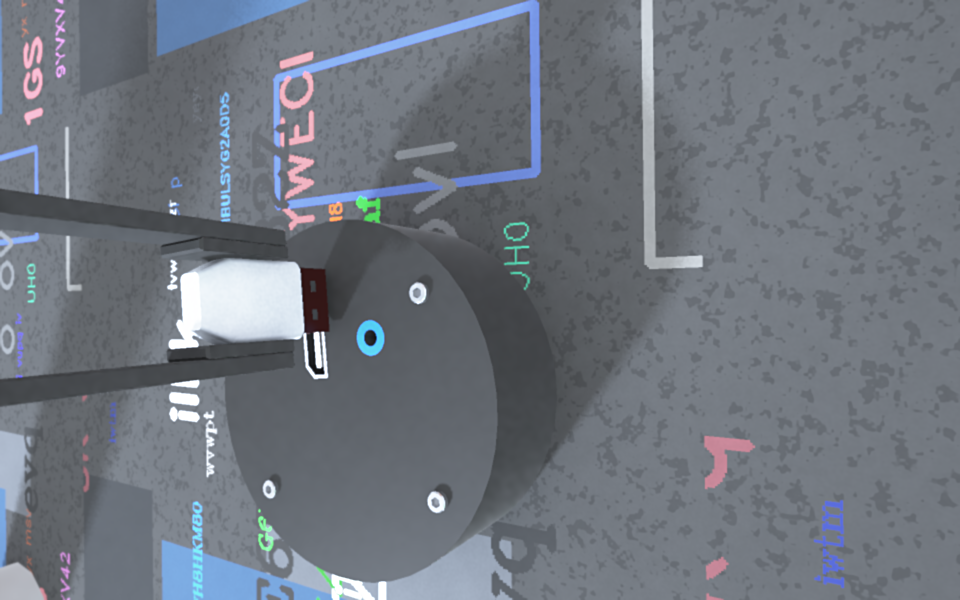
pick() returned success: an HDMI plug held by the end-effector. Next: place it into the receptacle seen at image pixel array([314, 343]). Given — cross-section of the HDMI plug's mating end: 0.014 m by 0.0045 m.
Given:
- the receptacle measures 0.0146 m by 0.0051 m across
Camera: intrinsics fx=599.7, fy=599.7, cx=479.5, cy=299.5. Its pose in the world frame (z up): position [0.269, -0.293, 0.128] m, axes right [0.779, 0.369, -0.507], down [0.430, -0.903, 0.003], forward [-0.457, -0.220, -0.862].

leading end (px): (321, 301)
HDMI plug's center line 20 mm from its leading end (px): (245, 301)
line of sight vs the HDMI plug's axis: 45.3°
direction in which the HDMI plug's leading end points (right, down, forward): [0.51, 0.00, 0.86]
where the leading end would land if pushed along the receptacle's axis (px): (326, 301)
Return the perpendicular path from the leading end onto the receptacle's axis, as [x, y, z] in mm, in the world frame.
[0.8, -10.4, 0.0]
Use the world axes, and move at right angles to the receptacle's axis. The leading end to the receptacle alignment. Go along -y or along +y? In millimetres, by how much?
10.4 mm -y
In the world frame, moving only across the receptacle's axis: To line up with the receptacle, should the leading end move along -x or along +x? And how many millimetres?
0.8 mm +x
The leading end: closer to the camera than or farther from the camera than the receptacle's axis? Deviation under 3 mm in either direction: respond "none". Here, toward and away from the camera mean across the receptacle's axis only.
closer
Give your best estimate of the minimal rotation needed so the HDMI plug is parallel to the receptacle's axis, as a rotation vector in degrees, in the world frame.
[0, 0, 0]
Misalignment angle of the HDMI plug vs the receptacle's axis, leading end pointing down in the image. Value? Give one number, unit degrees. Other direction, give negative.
0.0
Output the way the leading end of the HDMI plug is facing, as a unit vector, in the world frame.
[0.00, 0.00, -1.00]
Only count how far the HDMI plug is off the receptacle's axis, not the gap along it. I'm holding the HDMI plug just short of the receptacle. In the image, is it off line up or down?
up
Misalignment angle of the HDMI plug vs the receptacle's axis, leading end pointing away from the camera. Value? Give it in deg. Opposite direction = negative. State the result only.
0.0
